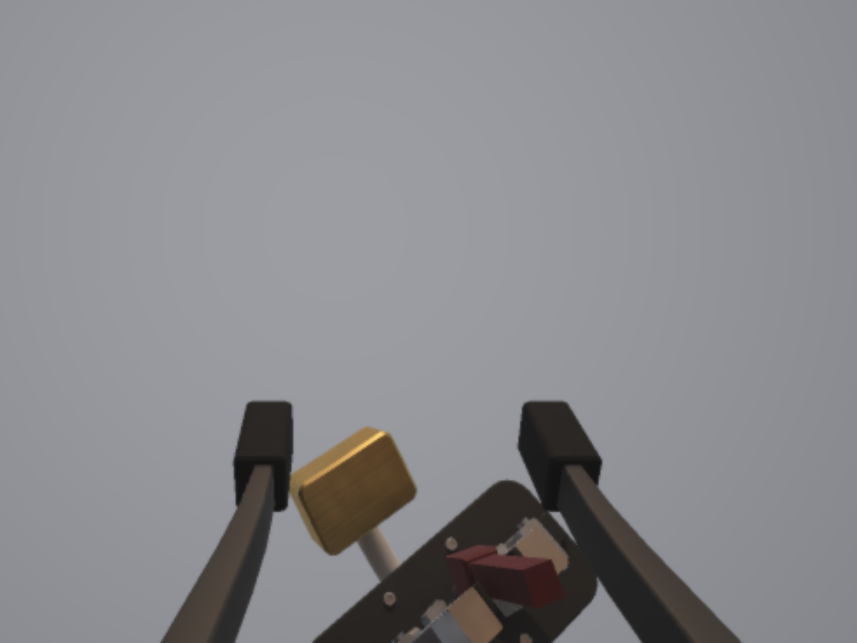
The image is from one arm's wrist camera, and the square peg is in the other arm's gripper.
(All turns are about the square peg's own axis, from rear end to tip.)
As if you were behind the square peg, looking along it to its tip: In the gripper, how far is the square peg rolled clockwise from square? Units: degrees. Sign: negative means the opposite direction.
-19
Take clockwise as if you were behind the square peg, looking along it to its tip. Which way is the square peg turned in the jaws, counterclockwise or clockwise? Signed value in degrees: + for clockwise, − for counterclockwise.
-19
